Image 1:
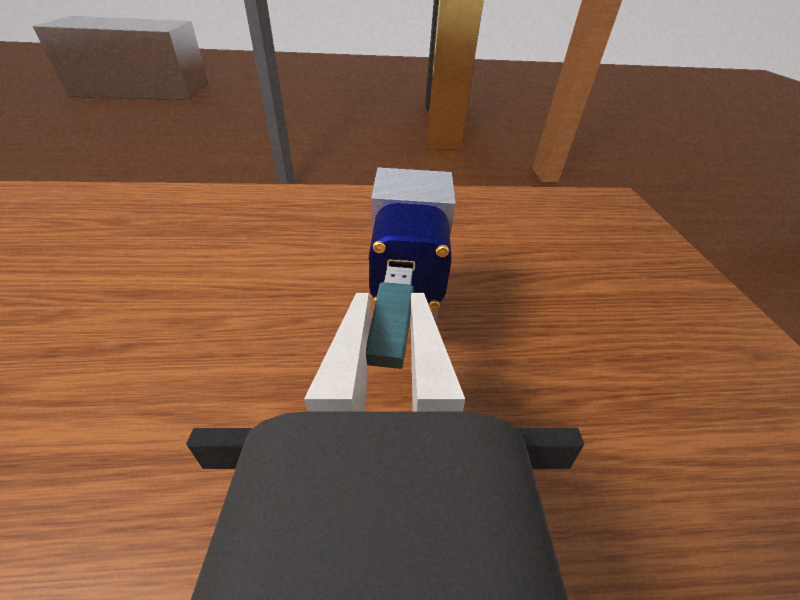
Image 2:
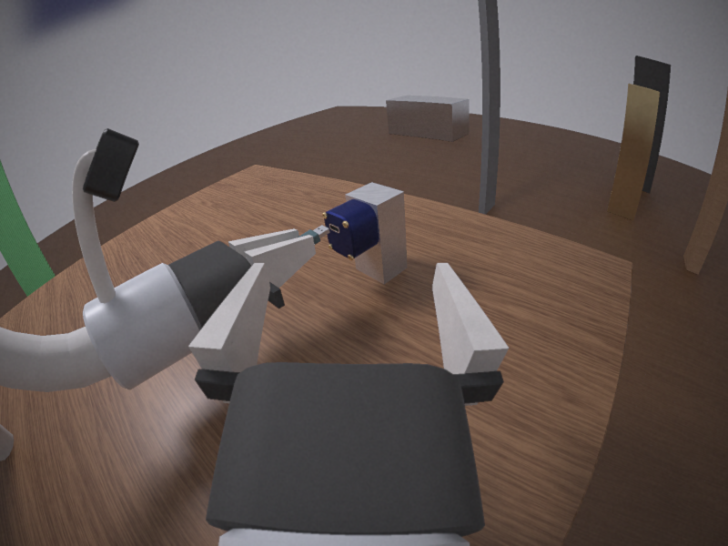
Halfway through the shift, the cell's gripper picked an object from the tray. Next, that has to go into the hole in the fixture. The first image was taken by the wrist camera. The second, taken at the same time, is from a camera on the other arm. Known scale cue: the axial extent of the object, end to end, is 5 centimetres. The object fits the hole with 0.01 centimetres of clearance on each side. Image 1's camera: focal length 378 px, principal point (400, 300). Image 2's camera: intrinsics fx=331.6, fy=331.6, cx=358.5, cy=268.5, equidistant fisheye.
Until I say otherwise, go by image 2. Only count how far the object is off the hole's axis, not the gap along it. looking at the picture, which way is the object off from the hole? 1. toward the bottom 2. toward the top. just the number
2
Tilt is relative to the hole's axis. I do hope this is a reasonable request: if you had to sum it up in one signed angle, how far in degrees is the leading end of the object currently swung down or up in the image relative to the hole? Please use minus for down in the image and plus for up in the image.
+3°
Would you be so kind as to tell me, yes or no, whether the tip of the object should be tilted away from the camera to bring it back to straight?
Yes
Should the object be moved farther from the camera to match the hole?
Yes
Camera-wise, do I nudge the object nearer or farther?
farther
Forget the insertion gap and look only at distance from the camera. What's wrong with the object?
Too close to the camera.
